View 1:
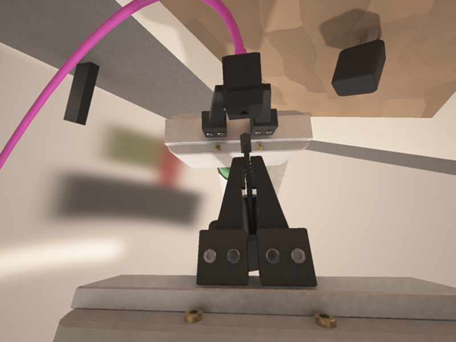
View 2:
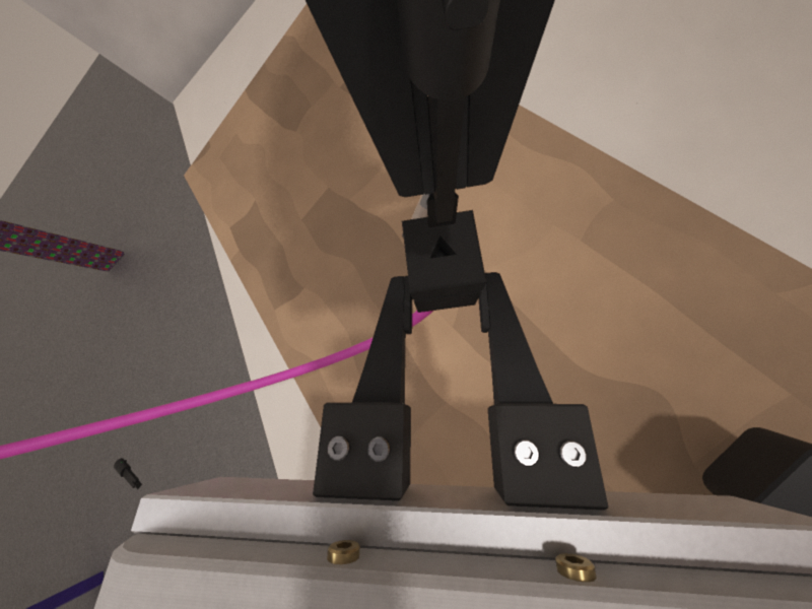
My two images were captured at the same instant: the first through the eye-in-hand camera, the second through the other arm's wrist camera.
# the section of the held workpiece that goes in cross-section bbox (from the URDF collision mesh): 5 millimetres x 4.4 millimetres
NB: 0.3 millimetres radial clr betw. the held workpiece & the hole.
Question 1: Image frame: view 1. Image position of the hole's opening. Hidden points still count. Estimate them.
(244, 113)
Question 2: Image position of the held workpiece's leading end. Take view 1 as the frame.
(245, 134)
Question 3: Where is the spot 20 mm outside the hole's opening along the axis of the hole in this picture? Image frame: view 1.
(246, 154)
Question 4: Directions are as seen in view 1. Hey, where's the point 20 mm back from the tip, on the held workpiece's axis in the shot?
(248, 176)
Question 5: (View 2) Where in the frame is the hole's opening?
(442, 249)
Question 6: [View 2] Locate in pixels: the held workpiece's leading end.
(440, 219)
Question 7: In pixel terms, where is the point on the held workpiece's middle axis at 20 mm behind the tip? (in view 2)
(443, 131)
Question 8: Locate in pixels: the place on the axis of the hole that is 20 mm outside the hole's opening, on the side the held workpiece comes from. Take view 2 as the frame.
(442, 195)
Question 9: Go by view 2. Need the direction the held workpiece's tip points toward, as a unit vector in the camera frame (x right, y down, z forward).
[0.08, 0.25, 0.96]
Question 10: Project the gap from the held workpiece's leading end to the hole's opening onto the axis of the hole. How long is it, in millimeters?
10.4 mm
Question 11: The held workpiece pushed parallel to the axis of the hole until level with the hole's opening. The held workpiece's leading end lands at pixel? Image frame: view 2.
(440, 243)
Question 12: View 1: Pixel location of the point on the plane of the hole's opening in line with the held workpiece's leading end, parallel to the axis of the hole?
(243, 112)
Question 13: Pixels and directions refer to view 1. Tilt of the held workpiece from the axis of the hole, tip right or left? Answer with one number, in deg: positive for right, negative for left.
-1
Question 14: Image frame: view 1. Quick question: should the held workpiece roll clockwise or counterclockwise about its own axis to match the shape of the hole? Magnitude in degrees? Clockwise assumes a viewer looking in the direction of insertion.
0 degrees
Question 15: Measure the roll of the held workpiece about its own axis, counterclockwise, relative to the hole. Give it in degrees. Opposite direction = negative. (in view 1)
0
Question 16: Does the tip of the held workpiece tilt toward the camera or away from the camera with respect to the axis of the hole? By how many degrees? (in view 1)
1 degree away
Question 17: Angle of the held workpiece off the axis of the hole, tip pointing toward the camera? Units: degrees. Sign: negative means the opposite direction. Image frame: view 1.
-1
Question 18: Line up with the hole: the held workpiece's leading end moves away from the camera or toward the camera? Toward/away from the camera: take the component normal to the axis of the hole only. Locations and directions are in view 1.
Away
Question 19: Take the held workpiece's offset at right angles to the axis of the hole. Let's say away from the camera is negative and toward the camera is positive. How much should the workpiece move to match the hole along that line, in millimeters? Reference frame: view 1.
-1.5 mm
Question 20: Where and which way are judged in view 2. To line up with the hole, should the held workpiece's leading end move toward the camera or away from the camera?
Toward
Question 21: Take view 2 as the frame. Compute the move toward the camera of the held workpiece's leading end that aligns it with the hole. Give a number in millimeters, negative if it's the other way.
1.5
